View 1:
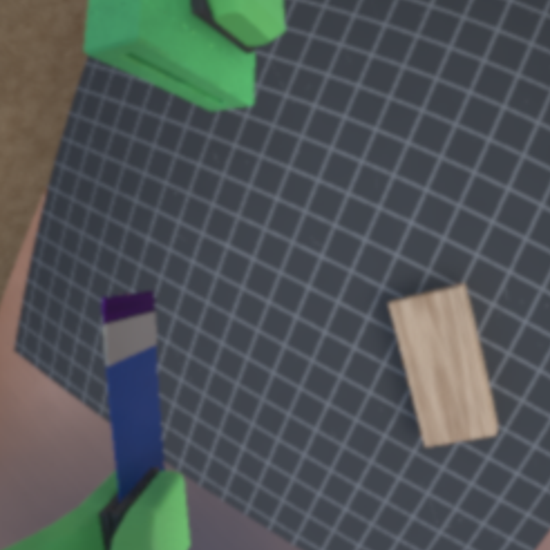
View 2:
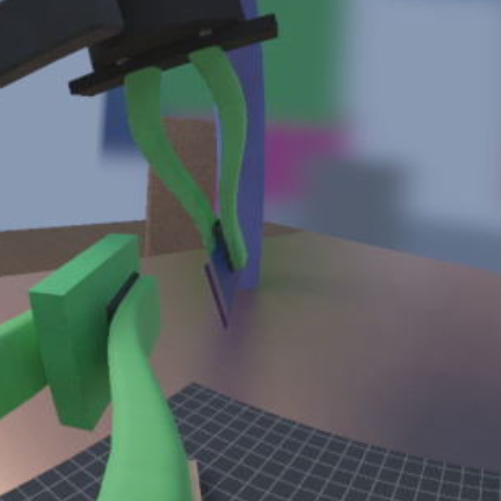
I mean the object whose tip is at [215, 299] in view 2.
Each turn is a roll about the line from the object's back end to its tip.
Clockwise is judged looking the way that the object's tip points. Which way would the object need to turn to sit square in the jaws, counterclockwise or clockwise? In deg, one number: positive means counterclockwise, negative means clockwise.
0.0
